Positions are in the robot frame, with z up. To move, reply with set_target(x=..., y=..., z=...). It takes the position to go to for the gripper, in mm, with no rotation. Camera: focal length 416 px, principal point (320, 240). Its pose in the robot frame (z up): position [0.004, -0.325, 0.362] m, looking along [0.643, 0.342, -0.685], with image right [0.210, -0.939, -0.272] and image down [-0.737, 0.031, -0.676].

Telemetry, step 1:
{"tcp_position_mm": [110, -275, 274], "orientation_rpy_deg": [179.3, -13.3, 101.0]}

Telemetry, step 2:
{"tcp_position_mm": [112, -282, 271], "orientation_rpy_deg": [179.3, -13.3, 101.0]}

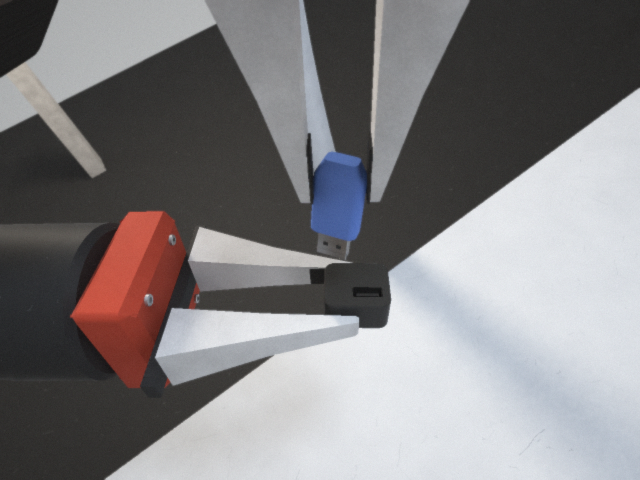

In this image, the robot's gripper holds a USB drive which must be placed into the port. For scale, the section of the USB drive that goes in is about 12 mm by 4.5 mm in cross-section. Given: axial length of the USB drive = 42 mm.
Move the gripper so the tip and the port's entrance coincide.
set_target(x=111, y=-291, z=246)

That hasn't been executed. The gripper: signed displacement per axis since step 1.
[2, -7, -3]

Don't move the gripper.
set_target(x=112, y=-282, z=271)
